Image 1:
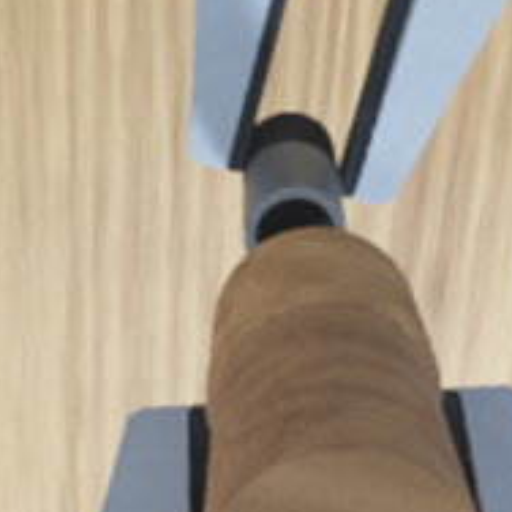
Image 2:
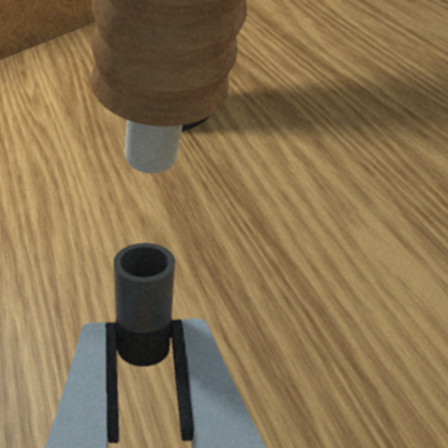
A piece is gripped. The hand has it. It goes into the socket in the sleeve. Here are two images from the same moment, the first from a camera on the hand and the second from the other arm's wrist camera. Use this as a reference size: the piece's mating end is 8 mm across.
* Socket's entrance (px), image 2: [144, 261]
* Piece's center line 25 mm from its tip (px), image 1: [320, 374]

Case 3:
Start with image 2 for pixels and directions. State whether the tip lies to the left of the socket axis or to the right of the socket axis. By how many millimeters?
Right, 0.8 mm

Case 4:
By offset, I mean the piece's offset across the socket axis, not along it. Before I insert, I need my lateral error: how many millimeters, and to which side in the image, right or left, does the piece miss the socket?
0.8 mm, right

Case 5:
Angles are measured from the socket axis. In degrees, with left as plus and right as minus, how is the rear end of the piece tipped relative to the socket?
-5°

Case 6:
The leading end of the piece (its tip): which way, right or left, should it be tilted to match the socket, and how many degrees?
Right, 5°
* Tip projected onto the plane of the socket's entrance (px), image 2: [148, 276]
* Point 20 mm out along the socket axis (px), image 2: [145, 162]
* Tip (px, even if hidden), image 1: [311, 295]

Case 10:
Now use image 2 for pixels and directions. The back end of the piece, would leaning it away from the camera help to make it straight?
Yes

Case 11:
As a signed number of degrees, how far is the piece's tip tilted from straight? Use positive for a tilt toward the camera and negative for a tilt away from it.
-11°

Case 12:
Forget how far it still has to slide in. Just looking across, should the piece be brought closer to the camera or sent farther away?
farther away

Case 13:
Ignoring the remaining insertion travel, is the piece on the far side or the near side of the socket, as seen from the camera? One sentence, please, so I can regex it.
It is on the near side.
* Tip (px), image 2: [150, 156]
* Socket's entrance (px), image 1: [295, 236]
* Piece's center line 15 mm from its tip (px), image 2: [162, 60]
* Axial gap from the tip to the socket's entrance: 23.3 mm
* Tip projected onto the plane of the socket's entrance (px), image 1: [301, 198]
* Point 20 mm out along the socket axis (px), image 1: [302, 319]
